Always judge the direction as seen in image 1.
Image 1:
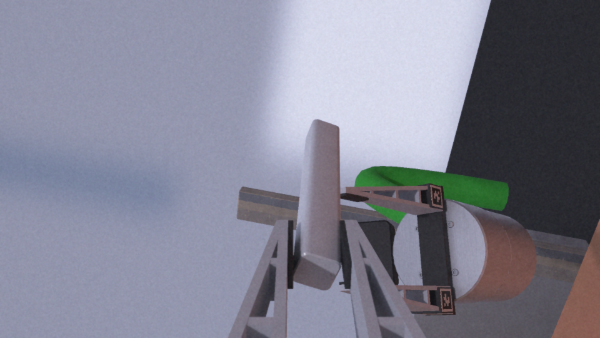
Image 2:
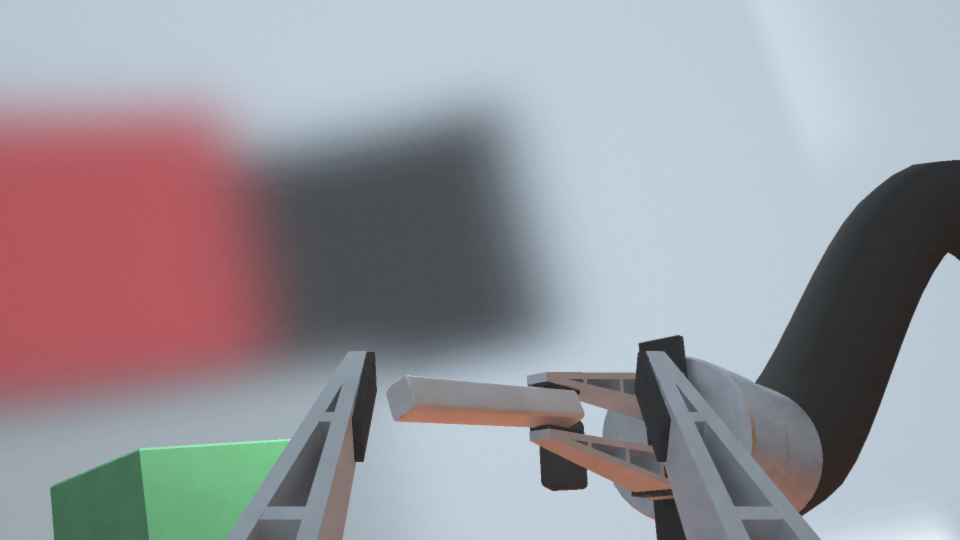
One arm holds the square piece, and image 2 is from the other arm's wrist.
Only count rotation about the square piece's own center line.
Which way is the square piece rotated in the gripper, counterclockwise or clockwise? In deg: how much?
Clockwise, 19.0°
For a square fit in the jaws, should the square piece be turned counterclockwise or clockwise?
Counterclockwise
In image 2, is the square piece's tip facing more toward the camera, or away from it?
Toward
